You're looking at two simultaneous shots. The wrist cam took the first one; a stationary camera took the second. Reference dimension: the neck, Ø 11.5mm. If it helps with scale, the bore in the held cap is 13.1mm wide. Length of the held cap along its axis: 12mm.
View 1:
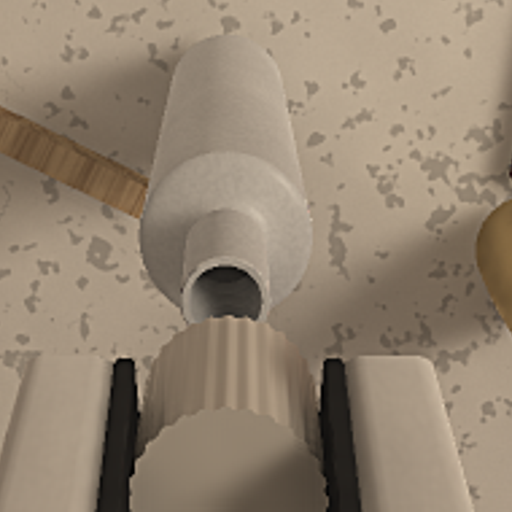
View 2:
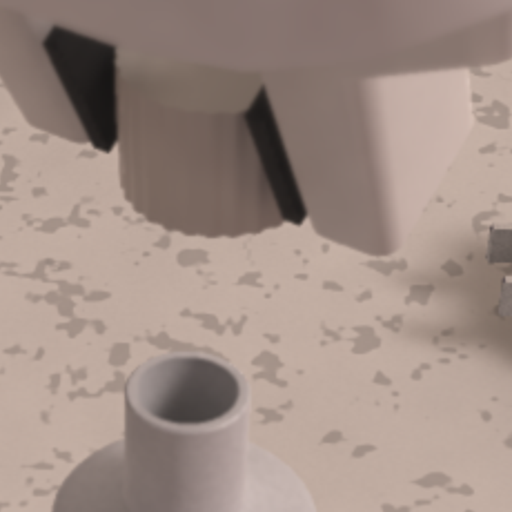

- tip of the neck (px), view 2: [187, 390]
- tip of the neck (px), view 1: [225, 301]
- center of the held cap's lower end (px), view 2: [220, 175]
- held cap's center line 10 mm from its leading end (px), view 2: [221, 76]
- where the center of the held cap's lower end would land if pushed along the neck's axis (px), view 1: [230, 276]
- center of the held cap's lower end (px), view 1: [230, 397]
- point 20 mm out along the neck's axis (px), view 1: [224, 414]
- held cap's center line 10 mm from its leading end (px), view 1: [228, 480]
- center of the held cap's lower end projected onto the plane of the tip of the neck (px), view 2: [212, 373]
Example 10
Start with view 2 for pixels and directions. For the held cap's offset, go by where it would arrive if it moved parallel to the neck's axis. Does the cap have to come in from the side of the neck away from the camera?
Yes
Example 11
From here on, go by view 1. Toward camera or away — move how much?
3 mm away from the camera.
